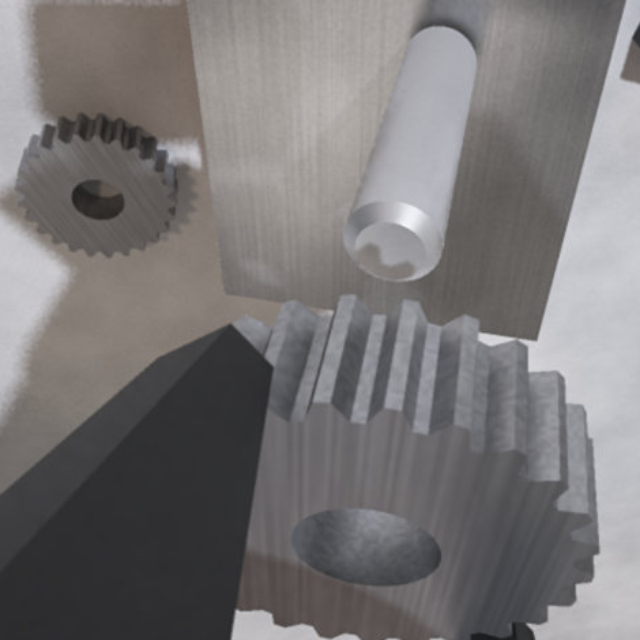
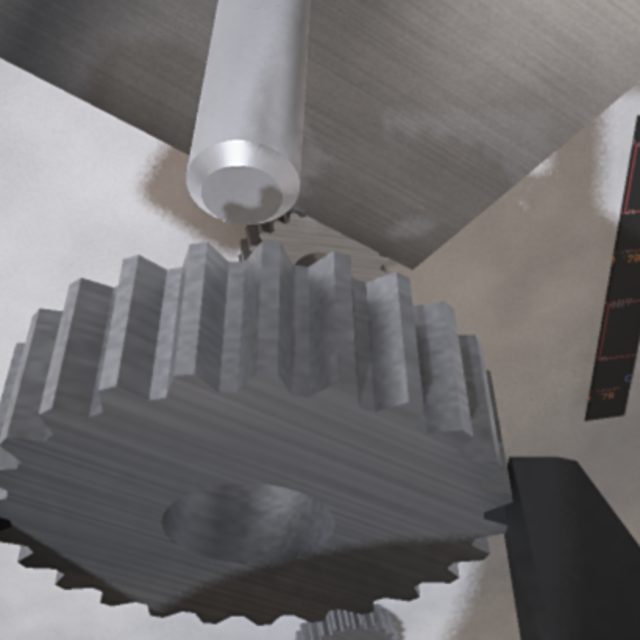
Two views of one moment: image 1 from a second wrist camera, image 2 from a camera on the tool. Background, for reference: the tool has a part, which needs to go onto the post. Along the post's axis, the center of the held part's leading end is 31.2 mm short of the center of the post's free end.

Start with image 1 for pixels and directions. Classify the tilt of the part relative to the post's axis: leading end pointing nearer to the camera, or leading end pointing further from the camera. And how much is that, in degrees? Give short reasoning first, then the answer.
Leading end at (383, 447)
10 mm back along its center line: (369, 529)
If it were straight, that would be at (366, 527)
The difference has a component of 1.1 px further from the camera
At about 5.44 px/mm, that's 1.1 / 5.44 = 0.2 mm
Its back end leans asin(0.2 / 10) = 1° that way, so its leading end points nearer to the camera
Answer: 1° nearer

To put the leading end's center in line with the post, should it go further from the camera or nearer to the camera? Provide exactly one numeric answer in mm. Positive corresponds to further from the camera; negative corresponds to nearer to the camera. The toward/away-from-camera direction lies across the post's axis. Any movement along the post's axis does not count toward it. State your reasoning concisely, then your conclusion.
Image 1: leading end at (383, 447), post at (390, 251)
Image 2: leading end at (253, 404), post at (241, 195)
Let g be the gap along the axis, d the offset away from image 1's camera, and s the offset to the right in image 1
s ≈ 4.6 mm
In image 1 it looks 20.4 mm out along the axis: 0.63 g + 0.77 d - 0.03 s = 20.4
In image 2 it looks 3.4 mm across the axis (right is positive): 0.84 d + 0.55 s = 3.4
Solving: g = 31.3 mm, d = 1.0 mm
Answer: -1.0

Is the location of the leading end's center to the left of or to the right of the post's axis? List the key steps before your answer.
Leading end at (383, 447), post at (390, 251)
Gap along the axis ≈ 31.2 mm
Pushed straight on, it lands at (421, 265)
Its miss has a component of 33.9 px to the right
Scale that way ≈ 7.37 px/mm
Offset = 33.9 / 7.37 = 4.6 mm
Answer: Right

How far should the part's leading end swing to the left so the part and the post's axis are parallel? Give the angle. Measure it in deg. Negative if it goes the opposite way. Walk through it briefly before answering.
Leading end at (383, 447)
10 mm back along its center line: (369, 529)
If it were straight, that would be at (366, 527)
The difference has a component of 3.3 px to the right
At about 10.15 px/mm, that's 3.3 / 10.15 = 0.3 mm
Its back end leans asin(0.3 / 10) = 2° that way, so its leading end points to the left
Answer: -2

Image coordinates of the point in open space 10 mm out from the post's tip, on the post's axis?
(377, 300)

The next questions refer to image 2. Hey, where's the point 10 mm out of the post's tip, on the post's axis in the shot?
(234, 257)

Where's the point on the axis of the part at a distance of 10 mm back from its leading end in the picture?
(249, 502)

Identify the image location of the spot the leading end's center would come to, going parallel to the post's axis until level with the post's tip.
(273, 179)

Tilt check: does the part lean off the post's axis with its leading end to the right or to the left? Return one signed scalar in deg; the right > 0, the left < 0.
-2

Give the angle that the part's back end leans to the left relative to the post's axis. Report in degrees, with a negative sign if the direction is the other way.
-2
